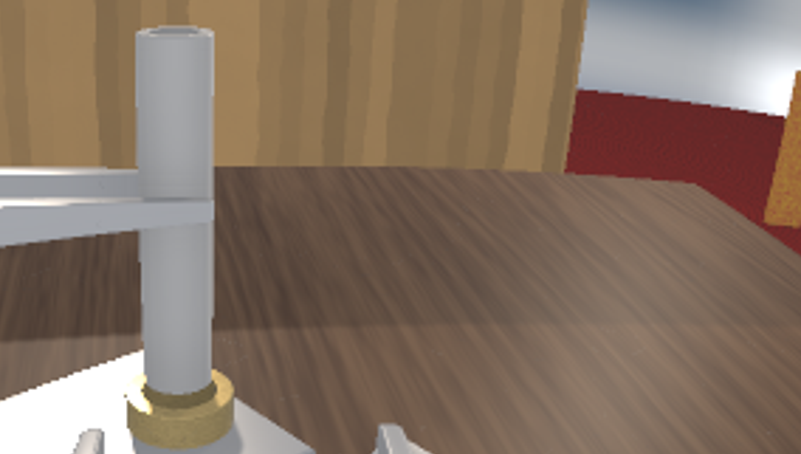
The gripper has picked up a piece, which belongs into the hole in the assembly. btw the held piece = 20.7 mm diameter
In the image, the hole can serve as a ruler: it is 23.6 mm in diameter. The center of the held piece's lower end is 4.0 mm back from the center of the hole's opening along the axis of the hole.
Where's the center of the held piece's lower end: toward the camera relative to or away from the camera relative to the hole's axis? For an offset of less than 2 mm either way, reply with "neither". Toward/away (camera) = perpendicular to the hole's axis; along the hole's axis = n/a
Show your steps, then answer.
Bottom at [178, 377], hole at [179, 389]
Gap along the axis ≈ 4.0 mm
Pushed straight in, it lands at [178, 388]
Its miss has a component of 0.6 px away from the camera
Scale that way ≈ 1.63 px/mm
Offset = 0.6 / 1.63 = 0.4 mm
Answer: neither
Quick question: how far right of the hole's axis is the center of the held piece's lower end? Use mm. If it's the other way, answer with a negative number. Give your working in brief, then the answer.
Bottom at [178, 377], hole at [179, 389]
Gap along the axis ≈ 4.0 mm
Pushed straight in, it lands at [178, 388]
Its miss has a component of 0.6 px left
Scale that way ≈ 3.24 px/mm
Offset = 0.6 / 3.24 = 0.2 mm
Answer: -0.2
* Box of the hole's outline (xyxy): [141, 370, 217, 409]
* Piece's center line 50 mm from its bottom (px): [175, 223]
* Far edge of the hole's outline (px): [178, 370]
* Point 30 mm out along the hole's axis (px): [177, 300]
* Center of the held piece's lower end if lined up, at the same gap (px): [178, 377]
